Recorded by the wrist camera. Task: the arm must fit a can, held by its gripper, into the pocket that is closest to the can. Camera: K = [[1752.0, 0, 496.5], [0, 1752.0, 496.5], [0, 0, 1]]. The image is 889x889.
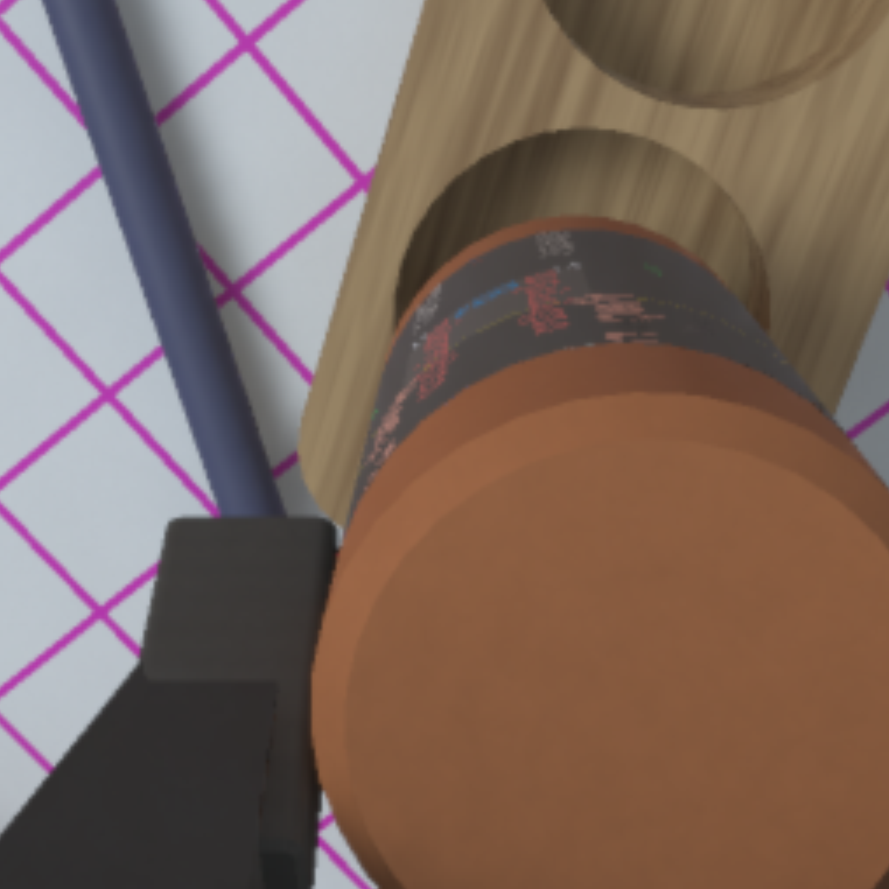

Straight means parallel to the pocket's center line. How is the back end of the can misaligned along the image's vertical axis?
Tilted up
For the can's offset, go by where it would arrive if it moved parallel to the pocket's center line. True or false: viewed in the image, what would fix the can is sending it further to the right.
True
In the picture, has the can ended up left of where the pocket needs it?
Yes
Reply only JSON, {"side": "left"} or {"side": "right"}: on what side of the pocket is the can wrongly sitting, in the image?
{"side": "left"}
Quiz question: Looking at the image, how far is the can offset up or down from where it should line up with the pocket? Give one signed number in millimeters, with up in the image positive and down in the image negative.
-5 mm
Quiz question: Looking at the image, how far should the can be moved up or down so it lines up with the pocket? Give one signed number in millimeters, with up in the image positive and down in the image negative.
+5 mm
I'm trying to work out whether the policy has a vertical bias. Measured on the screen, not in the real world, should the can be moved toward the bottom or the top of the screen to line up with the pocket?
Top
